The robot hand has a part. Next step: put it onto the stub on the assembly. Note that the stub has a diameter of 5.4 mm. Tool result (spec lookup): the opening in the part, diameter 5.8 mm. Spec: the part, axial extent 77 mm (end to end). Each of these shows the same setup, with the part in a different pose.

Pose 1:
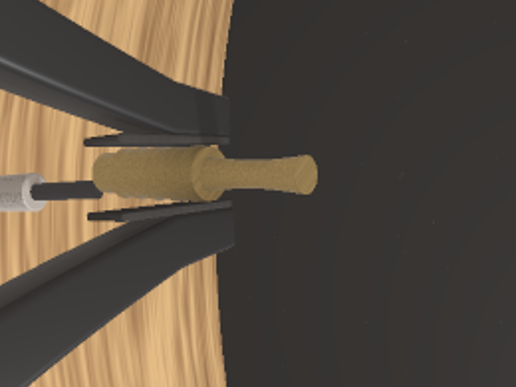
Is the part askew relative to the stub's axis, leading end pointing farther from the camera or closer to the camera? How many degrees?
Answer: 10.5° farther
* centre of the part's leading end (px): (106, 172)

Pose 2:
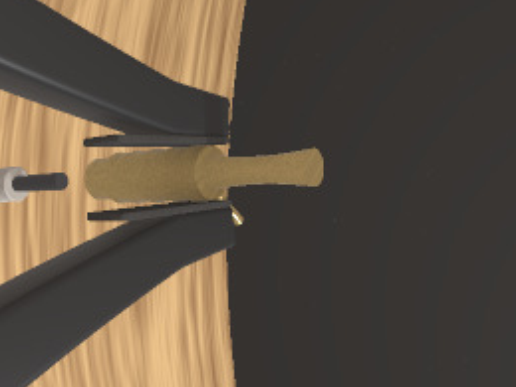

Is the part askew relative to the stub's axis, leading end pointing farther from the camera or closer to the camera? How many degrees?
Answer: 0.1° closer
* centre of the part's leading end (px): (98, 179)

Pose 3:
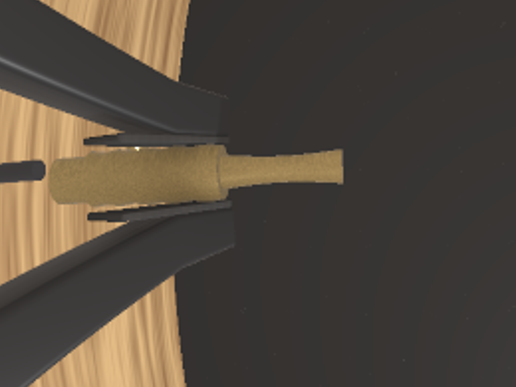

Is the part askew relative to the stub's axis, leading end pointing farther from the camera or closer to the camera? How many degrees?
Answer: 16.4° closer
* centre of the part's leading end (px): (58, 181)

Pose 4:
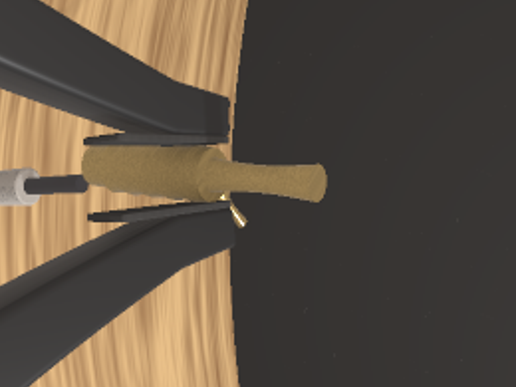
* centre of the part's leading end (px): (95, 165)

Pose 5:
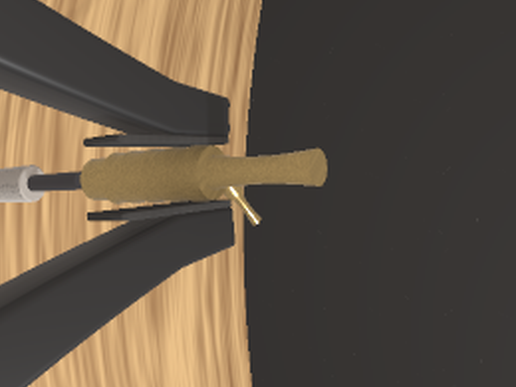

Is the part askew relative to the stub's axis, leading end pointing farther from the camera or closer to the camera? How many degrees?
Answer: 3.3° closer
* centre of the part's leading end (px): (94, 179)

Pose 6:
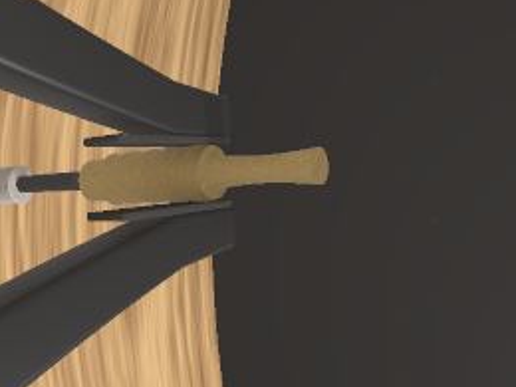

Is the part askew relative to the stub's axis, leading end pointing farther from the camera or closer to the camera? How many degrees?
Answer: 1.3° farther
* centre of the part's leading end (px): (92, 181)

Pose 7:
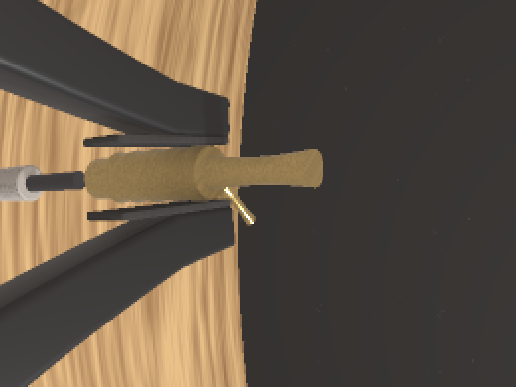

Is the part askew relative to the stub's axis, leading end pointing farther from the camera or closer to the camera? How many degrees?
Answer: 0.0°
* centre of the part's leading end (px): (98, 178)

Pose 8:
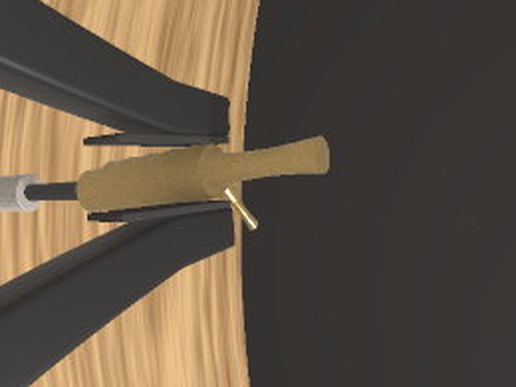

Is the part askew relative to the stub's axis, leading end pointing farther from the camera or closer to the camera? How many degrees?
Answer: 5.5° closer
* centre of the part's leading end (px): (90, 191)
